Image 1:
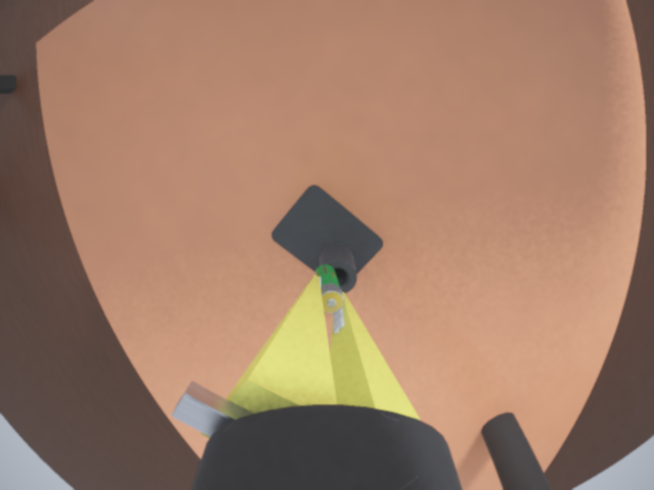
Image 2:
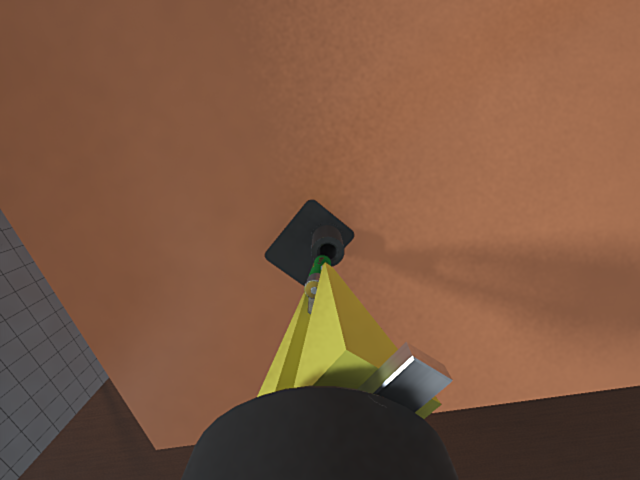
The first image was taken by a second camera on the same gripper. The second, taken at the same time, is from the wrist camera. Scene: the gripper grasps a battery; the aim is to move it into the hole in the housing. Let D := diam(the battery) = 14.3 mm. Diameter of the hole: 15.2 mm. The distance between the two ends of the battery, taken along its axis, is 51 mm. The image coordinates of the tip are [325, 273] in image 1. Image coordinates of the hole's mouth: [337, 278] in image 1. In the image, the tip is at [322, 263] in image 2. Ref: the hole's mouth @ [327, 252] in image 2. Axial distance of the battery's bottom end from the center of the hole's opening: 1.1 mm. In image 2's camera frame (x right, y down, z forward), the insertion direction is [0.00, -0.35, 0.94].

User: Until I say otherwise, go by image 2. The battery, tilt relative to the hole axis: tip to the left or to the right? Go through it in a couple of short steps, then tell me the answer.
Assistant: Tip at [322, 263]
50 mm back along its center line: [314, 290]
If it were straight, that would be at [323, 295]
The difference has a component of 8.7 px to the left
At about 1.49 px/mm, that's 8.7 / 1.49 = 5.8 mm
Its tail end leans asin(5.8 / 50) = 7° that way, so its tip points to the right
Answer: Right
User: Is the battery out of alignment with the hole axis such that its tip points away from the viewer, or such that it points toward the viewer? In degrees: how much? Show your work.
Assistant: If it were straight, the battery would be seen about 26° from end-on
It's seen about 22° from end-on
Its tail end leans 26 - 22 = 4° toward the viewer, so its tip points away from the viewer
Answer: Away, 4°
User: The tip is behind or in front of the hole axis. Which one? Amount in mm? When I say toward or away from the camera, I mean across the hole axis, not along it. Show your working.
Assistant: Image 2: tip at [322, 263], hole at [327, 252]
Image 1: tip at [325, 273], hole at [337, 278]
Let g be the gap along the axis, d the offset away from image 2's camera, and s the offset to the right in image 2
s ≈ -4.7 mm
In image 2 it looks 8.6 mm out along the axis: 0.4 g + 0.92 d + 0.02 s = 8.6
In image 1 it looks -4.0 mm out along the axis: 0.45 g - 0.03 d + 0.89 s = -4.0
Solving: g = 1.0 mm, d = 9.0 mm
Answer: Behind, 9.0 mm
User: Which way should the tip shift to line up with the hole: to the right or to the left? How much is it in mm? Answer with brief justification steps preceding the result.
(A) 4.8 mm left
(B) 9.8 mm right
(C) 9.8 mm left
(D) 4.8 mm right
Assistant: Tip at [322, 263], hole at [327, 252]
Gap along the axis ≈ 1.1 mm
Pushed straight in, it lands at [322, 262]
Its miss has a component of 5.6 px to the left
Scale that way ≈ 1.17 px/mm
Offset = 5.6 / 1.17 = 4.8 mm
Answer: D
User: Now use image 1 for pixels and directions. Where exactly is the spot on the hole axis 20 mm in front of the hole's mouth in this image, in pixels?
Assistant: [338, 292]
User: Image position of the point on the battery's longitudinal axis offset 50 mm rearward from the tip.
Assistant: [331, 302]
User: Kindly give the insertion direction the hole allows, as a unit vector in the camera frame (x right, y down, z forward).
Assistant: [0.00, -0.35, 0.94]
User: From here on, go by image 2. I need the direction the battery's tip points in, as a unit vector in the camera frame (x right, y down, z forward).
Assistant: [0.12, -0.28, 0.95]
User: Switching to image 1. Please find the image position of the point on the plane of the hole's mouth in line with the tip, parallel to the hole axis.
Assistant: [325, 273]
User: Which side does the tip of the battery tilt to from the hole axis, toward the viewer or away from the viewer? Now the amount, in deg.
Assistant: Away, 7°
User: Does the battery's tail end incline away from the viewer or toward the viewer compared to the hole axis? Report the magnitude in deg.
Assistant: Toward, 7°
